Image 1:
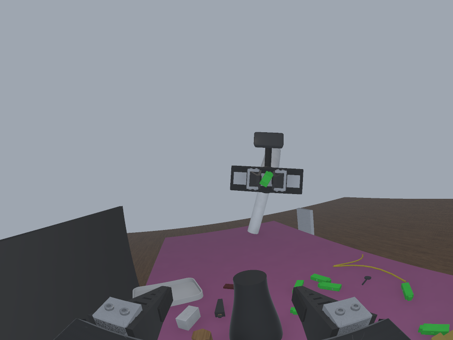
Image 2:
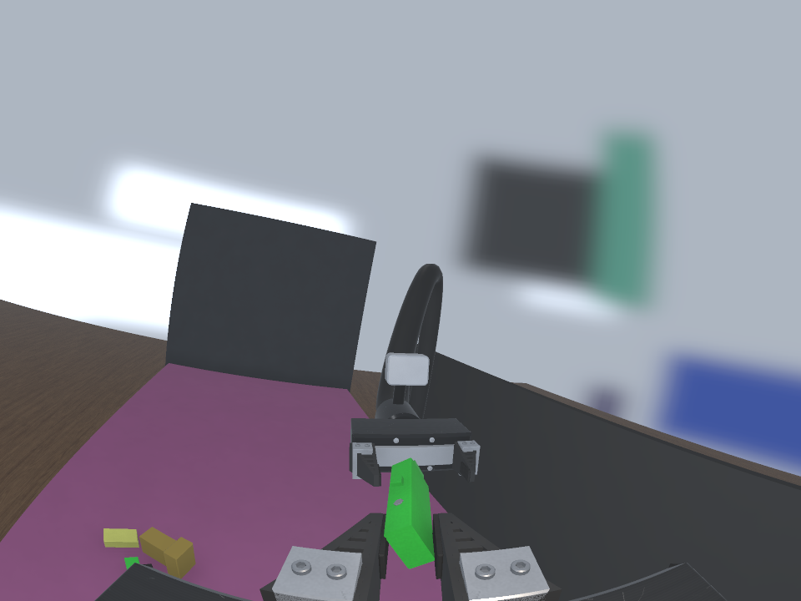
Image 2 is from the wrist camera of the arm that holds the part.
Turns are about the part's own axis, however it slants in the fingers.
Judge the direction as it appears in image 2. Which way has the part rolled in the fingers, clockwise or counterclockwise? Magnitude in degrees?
counterclockwise, 27 degrees
